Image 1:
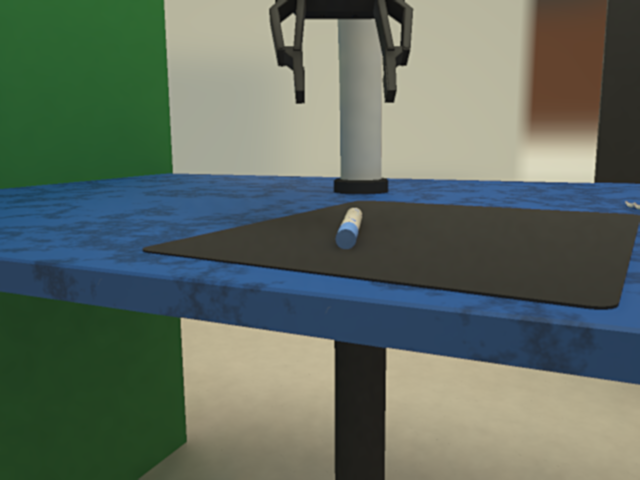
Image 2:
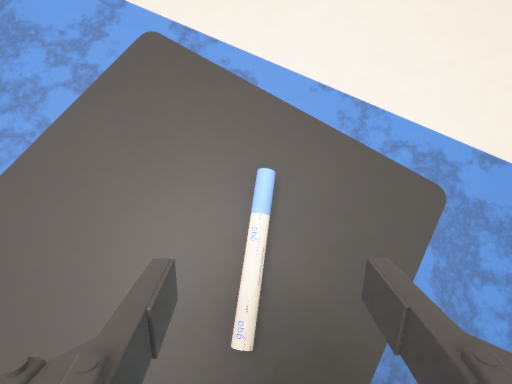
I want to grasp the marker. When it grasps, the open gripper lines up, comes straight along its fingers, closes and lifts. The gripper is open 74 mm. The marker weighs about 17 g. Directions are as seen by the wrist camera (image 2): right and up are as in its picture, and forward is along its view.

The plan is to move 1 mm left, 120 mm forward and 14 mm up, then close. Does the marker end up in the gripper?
Yes

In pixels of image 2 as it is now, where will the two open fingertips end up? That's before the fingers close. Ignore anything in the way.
(216, 216) and (306, 216)

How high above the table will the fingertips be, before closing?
14 mm
